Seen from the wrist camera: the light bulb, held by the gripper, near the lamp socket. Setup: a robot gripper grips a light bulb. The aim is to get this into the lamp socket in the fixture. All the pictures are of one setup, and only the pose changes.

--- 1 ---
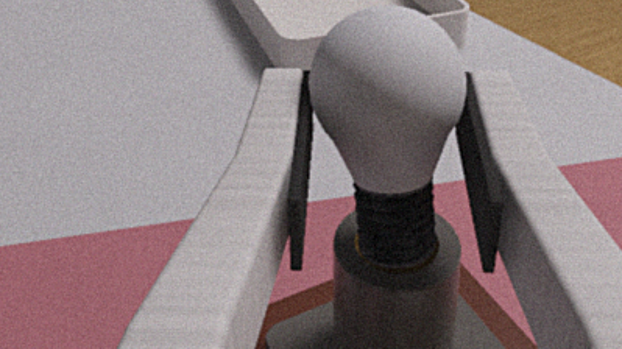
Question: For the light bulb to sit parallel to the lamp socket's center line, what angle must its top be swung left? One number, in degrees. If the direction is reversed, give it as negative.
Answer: -5.3
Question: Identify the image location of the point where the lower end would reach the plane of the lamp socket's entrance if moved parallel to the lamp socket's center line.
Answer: (396, 250)

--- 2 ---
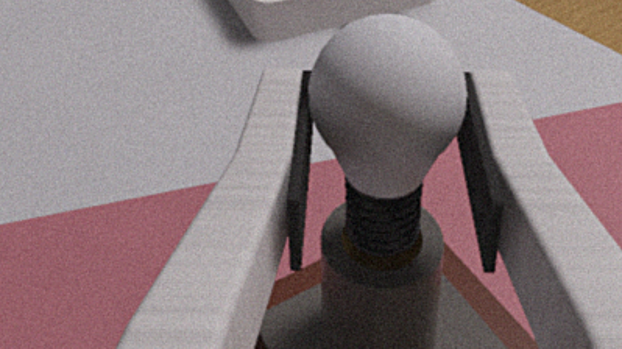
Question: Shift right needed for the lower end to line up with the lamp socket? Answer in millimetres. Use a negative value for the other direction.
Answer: 0.0
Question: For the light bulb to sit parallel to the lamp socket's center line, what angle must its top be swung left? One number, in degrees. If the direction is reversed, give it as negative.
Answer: 0.0
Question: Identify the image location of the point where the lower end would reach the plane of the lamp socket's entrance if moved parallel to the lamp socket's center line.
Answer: (382, 236)

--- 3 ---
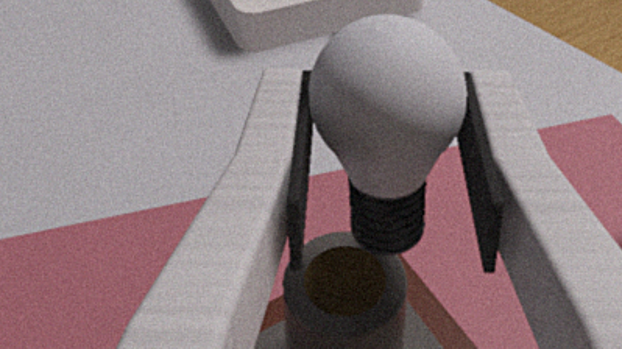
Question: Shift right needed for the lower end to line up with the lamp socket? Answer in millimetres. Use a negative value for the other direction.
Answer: -9.1
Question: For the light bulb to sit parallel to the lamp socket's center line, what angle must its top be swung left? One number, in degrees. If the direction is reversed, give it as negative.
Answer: -1.8
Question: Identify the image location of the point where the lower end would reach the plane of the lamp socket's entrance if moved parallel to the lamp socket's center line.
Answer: (386, 258)

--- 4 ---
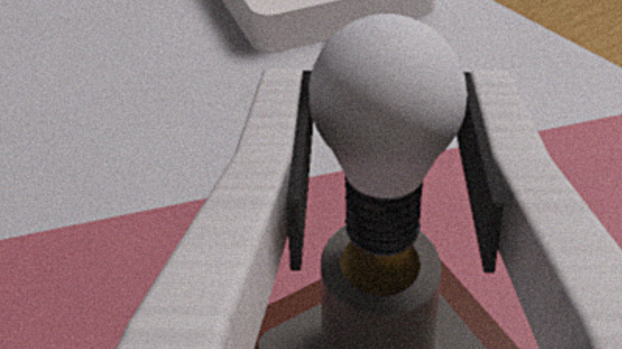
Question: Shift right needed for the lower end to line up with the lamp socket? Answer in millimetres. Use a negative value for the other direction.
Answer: -0.1
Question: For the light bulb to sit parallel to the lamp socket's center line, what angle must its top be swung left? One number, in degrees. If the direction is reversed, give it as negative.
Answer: 0.0
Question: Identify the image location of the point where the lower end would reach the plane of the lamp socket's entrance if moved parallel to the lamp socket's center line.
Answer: (381, 261)

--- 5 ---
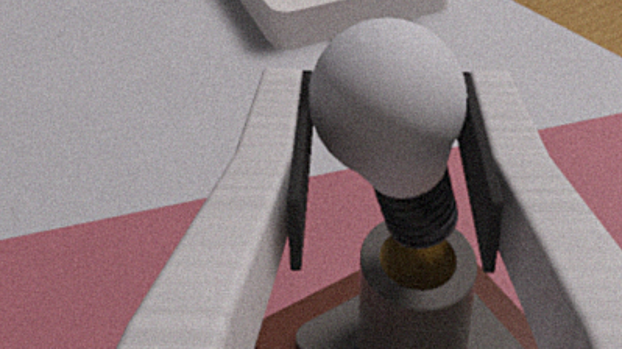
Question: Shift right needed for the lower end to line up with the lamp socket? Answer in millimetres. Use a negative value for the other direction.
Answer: -0.4
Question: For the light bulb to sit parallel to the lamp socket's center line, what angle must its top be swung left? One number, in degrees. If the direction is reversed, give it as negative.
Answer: -13.8
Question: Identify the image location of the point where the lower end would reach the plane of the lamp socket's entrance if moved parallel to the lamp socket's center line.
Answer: (419, 264)

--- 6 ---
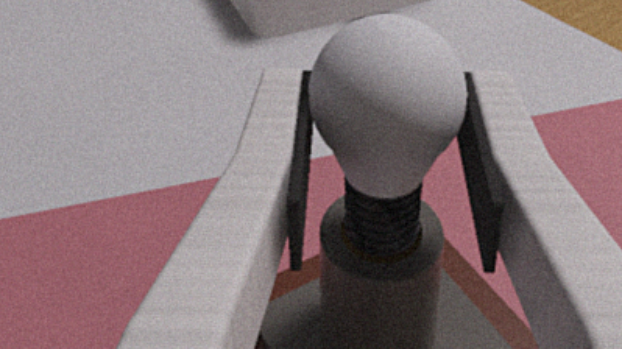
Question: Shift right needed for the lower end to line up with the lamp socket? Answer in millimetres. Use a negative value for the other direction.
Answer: 0.0
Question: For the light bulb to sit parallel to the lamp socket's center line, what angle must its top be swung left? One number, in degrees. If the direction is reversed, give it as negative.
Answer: 0.1
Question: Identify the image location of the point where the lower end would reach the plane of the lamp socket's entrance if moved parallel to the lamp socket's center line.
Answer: (381, 228)

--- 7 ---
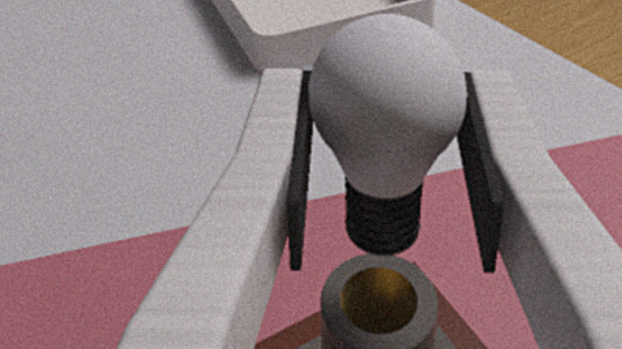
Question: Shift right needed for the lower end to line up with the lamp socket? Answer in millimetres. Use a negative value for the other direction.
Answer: -0.3
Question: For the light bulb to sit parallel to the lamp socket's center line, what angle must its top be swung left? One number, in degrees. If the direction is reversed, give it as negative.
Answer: 0.1
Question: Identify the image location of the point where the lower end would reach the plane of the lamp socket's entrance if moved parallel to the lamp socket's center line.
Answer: (380, 298)

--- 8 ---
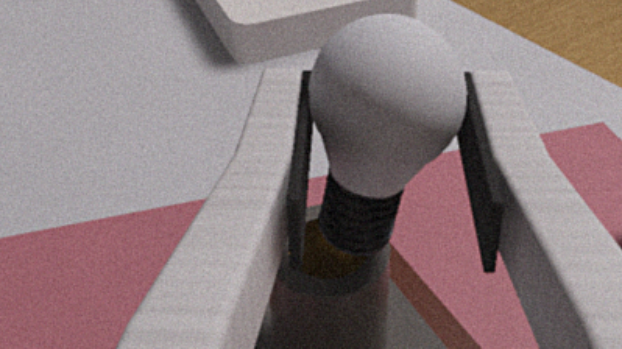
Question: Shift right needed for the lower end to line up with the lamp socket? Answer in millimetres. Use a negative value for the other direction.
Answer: -5.8
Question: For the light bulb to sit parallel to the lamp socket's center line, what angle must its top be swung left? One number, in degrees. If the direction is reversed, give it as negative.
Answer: 9.7
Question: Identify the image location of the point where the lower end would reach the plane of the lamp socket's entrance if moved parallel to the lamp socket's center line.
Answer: (354, 246)
